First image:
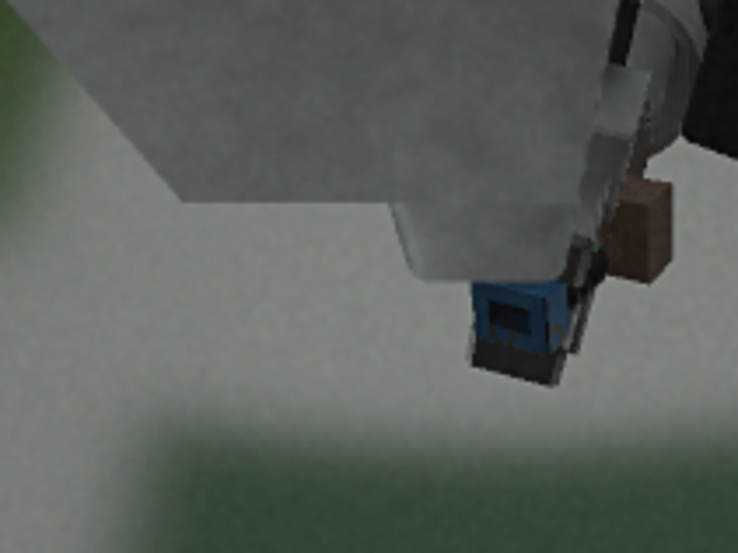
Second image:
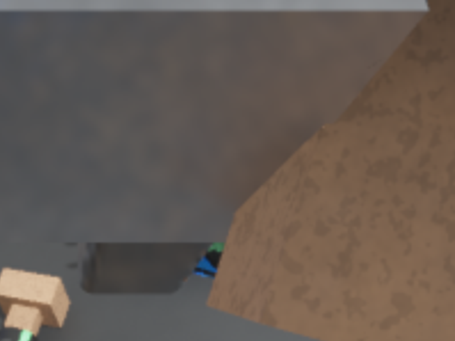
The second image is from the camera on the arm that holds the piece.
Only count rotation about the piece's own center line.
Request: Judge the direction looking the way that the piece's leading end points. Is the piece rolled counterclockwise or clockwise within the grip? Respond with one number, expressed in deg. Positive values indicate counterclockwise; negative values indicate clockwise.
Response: -16
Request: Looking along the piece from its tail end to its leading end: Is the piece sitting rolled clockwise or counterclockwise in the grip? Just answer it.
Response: clockwise
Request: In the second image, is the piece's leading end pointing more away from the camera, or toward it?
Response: away
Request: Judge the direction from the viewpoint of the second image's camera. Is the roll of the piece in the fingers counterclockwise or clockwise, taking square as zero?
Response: clockwise
